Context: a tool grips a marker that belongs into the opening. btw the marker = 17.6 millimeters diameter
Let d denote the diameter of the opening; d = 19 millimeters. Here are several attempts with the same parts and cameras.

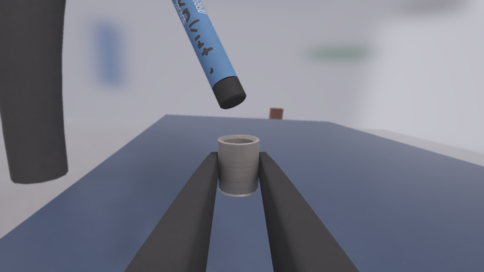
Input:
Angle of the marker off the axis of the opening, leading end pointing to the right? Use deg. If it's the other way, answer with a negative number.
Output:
24

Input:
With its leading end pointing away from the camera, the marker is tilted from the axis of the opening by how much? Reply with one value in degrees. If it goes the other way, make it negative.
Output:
-24

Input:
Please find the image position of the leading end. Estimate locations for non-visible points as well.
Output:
(233, 102)

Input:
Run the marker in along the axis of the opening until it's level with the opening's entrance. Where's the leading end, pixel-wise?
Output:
(234, 137)

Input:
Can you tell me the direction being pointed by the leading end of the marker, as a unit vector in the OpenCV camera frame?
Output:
[0.41, 0.90, -0.18]

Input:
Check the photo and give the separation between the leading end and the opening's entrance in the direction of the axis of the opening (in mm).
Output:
21.5

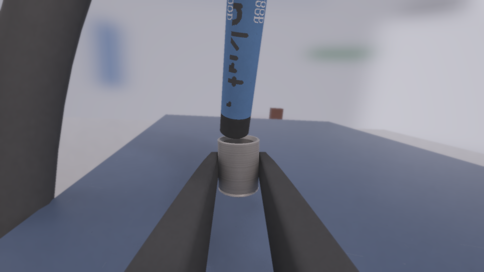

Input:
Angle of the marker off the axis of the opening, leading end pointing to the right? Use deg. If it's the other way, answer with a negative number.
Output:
-5

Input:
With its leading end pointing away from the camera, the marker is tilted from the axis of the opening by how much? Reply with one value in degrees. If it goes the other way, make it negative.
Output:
19

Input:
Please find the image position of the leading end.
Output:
(234, 131)

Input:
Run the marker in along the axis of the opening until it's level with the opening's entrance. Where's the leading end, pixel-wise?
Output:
(234, 138)

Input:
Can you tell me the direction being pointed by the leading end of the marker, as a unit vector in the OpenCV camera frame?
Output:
[-0.09, 0.84, 0.53]

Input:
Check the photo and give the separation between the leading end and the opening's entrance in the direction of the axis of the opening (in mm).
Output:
4.2

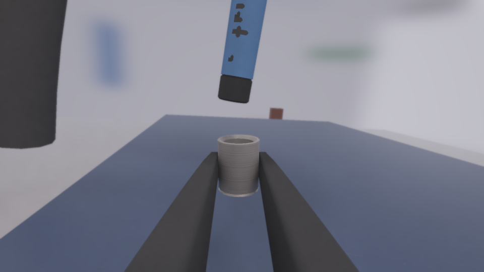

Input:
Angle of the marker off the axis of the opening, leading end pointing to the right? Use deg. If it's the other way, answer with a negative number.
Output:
-10

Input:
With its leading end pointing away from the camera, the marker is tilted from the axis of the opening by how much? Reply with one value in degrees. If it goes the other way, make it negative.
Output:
2

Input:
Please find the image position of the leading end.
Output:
(233, 100)

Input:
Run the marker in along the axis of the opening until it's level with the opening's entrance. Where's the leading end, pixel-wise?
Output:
(233, 141)

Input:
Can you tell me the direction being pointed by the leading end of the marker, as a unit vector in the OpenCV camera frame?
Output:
[-0.17, 0.95, 0.25]

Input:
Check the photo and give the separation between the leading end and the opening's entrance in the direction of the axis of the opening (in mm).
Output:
23.2
